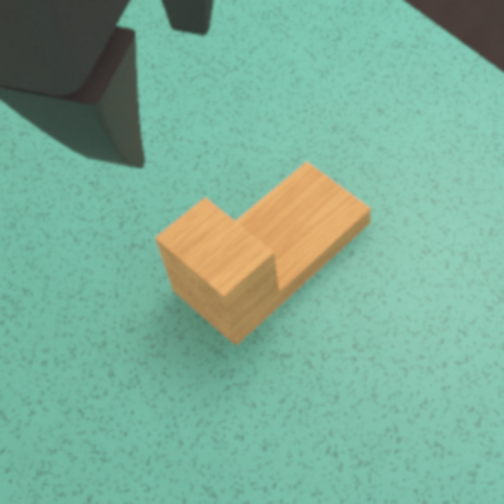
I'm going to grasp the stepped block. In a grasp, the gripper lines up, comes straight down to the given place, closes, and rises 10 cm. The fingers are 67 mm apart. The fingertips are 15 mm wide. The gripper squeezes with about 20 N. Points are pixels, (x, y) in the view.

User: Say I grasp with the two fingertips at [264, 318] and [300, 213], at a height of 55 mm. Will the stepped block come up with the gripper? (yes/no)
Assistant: no
